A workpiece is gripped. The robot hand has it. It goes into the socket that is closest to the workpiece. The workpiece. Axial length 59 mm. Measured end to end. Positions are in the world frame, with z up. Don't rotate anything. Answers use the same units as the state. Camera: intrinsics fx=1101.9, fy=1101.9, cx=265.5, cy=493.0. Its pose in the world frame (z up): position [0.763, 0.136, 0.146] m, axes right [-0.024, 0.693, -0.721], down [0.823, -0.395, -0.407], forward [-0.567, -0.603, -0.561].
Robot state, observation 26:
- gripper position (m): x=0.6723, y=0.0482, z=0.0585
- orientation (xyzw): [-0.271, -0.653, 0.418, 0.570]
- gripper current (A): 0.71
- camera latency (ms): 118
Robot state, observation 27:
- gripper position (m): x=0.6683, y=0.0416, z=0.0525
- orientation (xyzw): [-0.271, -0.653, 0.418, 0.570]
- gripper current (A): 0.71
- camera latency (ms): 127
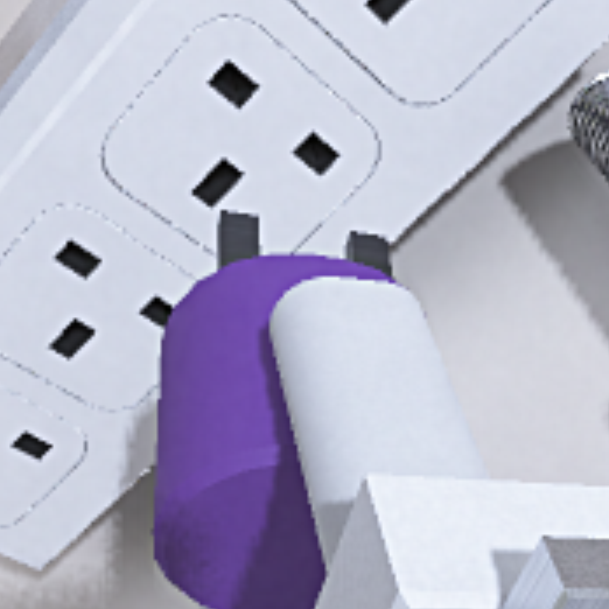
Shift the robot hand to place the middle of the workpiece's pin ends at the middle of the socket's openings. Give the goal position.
x=0.6328, y=0.0328, z=0.0569
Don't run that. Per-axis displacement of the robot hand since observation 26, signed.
x=-0.0040, y=-0.0066, z=-0.0060
